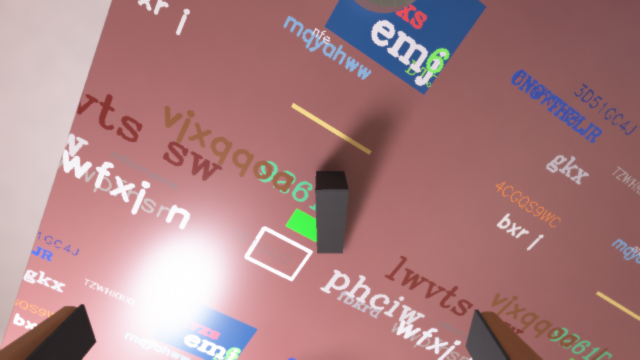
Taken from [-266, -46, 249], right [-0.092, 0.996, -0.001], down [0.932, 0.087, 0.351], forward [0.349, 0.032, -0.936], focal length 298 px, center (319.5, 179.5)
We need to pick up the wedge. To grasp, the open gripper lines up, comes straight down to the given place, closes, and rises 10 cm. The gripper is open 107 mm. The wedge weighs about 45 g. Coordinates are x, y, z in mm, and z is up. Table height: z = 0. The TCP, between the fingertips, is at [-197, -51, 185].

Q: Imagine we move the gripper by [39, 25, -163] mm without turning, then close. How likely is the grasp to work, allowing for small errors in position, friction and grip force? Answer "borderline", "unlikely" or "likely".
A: likely

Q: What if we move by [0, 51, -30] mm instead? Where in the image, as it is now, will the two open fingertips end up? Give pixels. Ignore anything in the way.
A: [283, 269] and [561, 273]
